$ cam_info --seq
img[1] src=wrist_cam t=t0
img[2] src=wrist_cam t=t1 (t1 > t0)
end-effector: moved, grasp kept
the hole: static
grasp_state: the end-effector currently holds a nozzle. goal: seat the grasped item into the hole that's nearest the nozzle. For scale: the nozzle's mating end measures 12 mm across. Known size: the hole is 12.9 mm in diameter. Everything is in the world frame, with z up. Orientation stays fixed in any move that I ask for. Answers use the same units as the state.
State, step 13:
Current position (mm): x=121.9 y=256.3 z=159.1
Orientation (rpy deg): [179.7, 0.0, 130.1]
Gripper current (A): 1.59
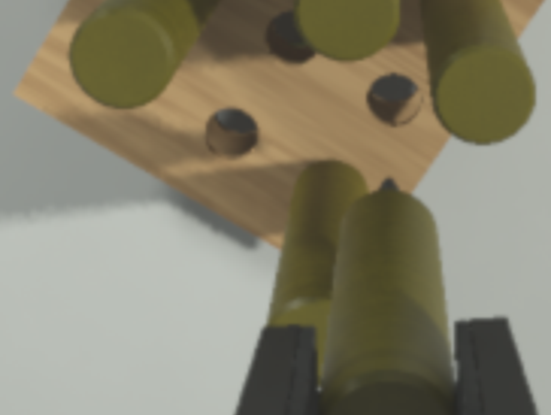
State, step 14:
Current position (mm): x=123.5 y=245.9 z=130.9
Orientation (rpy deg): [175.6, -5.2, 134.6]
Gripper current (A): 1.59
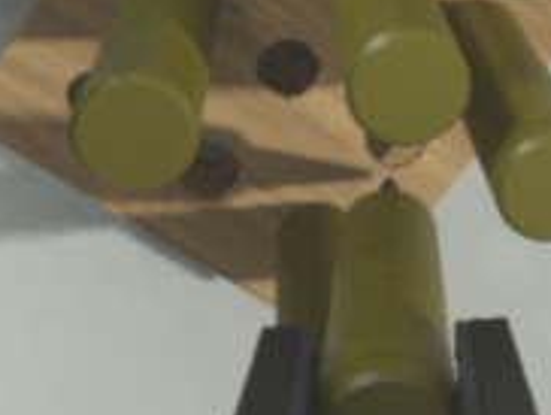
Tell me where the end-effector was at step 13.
x=121.9 y=256.3 z=159.1
